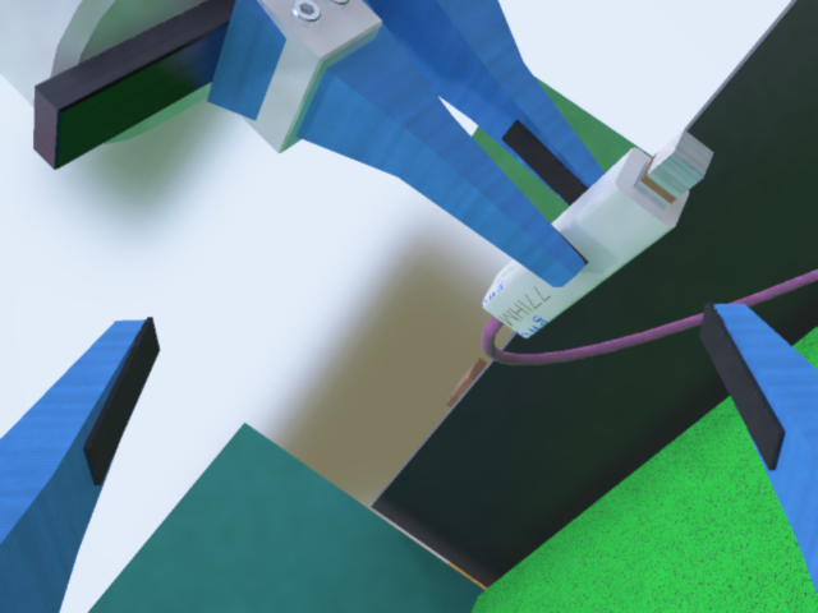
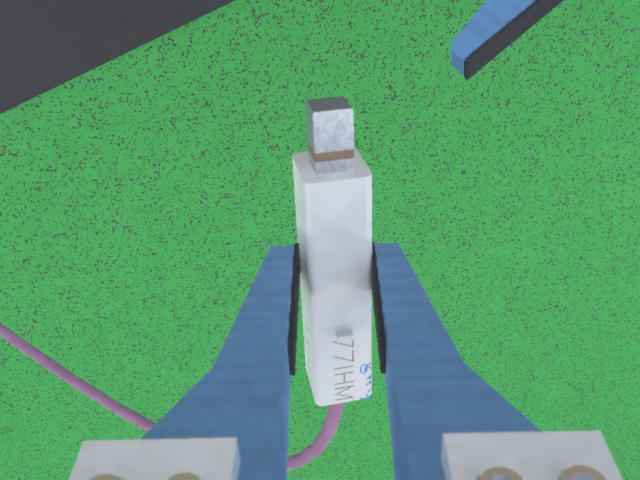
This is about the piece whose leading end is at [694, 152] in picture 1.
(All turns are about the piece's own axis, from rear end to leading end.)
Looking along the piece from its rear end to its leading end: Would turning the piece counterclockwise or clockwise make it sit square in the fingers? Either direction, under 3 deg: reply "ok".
counterclockwise
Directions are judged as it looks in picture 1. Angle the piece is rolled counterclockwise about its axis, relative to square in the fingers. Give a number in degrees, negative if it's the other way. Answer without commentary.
+12
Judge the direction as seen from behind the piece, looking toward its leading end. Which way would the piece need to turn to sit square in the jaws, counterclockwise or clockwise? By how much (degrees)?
counterclockwise, 12 deg
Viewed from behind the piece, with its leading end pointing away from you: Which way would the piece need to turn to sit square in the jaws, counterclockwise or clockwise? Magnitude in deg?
counterclockwise, 12 deg
